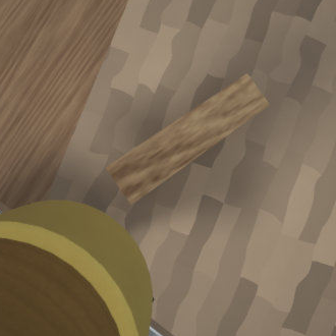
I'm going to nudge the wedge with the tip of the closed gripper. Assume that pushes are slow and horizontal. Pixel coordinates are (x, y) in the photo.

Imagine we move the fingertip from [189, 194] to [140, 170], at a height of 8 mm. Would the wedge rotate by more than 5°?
Yes
